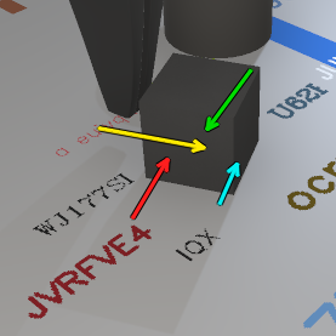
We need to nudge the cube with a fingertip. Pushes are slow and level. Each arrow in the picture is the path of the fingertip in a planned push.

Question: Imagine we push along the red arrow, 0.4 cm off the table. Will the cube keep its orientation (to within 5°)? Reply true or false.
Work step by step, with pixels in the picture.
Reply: The push goes from (133, 217) to (167, 159).
In the picture, it goes mostly up.
The center of mass is at (202, 122). Projected to the push's height, it's at (203, 151).
The push's line passes left of the center of mass.
Pushing up, left of the center of mass, turns it clockwise.
Answer: false
